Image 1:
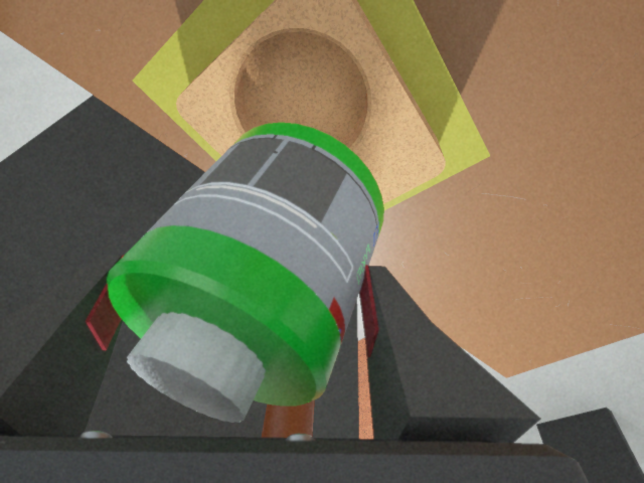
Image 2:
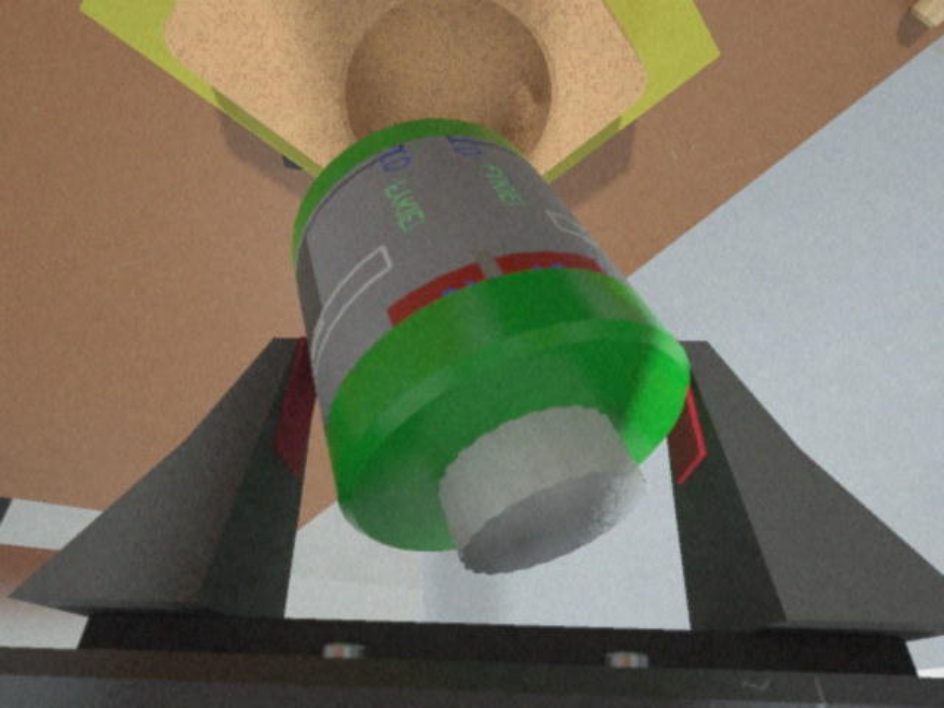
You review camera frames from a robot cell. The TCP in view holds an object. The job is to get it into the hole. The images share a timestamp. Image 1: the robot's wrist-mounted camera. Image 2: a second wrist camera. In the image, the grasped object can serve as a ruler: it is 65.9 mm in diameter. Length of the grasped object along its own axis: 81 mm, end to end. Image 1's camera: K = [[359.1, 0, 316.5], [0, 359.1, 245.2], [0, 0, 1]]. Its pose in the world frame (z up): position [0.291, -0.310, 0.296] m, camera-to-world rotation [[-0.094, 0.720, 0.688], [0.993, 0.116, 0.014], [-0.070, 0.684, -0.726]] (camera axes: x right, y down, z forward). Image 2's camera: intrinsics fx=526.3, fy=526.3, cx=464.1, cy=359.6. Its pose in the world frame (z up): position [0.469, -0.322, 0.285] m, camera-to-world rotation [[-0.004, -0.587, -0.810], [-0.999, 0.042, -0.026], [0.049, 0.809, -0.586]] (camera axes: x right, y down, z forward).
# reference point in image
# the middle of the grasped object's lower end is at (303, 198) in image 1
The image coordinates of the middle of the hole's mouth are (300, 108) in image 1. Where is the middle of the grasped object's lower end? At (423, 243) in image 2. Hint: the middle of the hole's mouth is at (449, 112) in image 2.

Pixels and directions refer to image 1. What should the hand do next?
Swing the object's back end 15 deg right and 7 deg towards the camera, pivoting on its leading end. Move the object 0.010 m left and 0.004 m towards the camera. Then guide it straight in.
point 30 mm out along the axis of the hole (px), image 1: (293, 134)
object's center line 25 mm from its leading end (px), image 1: (276, 241)
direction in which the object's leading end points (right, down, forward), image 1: [0.34, -0.69, 0.64]
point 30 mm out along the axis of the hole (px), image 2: (452, 162)
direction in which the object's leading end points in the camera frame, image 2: [-0.32, -0.71, 0.62]
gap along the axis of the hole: 0.073 m
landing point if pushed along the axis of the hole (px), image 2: (422, 98)
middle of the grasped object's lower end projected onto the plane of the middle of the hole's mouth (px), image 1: (316, 120)
